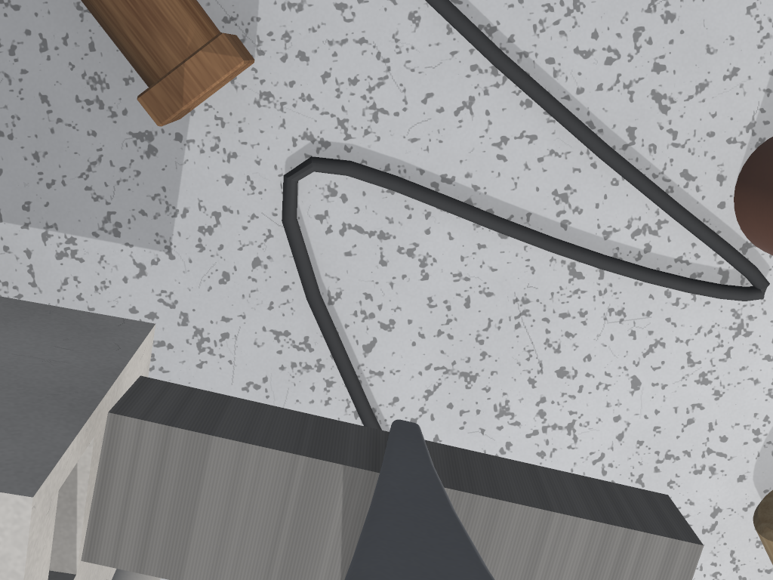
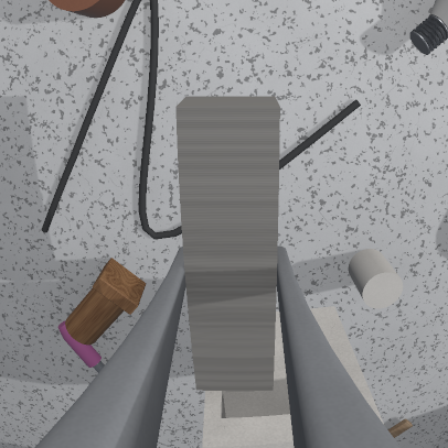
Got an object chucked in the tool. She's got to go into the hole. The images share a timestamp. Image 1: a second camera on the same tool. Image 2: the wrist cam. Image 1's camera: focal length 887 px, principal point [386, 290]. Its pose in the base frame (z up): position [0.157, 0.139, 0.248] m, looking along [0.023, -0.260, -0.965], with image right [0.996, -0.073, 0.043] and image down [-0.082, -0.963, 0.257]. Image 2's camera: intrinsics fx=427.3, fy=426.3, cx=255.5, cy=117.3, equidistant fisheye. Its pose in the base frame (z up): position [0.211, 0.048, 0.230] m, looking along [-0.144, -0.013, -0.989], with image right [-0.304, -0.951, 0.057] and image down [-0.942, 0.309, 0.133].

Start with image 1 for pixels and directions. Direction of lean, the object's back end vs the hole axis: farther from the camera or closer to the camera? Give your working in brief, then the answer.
If it were straight, the object would be seen about 81° from end-on
It's seen about 79° from end-on
Its back end leans 81 - 79 = 2° closer to the camera, so its tip points farther from the camera
Answer: Closer
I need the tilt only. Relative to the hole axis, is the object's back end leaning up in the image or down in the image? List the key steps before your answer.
Tip at [111, 464]
50 mm back along its center line: [418, 531]
If it were straight, that would be at [419, 514]
The difference has a component of 18.2 px down in the image
At about 6.35 px/mm, that's 18.2 / 6.35 = 2.9 mm
Its back end leans asin(2.9 / 50) = 3° that way, so its tip points up in the image
Answer: Down
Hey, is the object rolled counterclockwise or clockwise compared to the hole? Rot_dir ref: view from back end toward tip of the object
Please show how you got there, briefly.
Across its tip, its midline runs from [99, 533] to [125, 392]
Matched to the hole, that would run from [100, 532] to [124, 393]
So it's rolled about 2° clockwise
Answer: Clockwise
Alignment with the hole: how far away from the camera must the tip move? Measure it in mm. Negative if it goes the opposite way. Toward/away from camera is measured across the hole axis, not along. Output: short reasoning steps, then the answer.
Image 1: tip at [111, 464], hole at [68, 536]
Image 2: tip at [235, 373], hole at [260, 397]
Let g be the gap along the axis, d the offset away from image 1's camera, and s the offset downward in image 1
s ≈ -11.5 mm
In image 1 it looks 3.8 mm out along the axis: 0.98 g + 0.19 d + 0.01 s = 3.8
In image 2 it looks 8.9 mm out along the axis: 0.7 g + 0.63 d - 0.34 s = 8.9
Solving: g = 3.1 mm, d = 4.4 mm
Answer: -4.4
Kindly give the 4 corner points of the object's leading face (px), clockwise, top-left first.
[140, 375], [115, 508], [81, 560], [108, 412]
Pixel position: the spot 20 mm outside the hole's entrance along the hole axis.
[201, 556]
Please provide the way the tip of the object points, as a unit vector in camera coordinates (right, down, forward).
[-0.97, -0.23, -0.05]
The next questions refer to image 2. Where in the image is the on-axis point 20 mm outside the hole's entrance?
[258, 352]
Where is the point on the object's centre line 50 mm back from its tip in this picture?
[231, 246]
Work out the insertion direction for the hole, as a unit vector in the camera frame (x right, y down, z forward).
[0.04, 0.99, 0.14]
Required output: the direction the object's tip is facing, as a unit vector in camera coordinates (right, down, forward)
[0.00, 0.98, 0.19]
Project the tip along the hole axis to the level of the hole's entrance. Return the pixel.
[235, 379]
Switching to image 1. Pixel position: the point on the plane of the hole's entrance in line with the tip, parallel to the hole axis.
[92, 461]
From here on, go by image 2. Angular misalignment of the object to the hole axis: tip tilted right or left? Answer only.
Left
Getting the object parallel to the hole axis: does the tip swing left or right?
Right
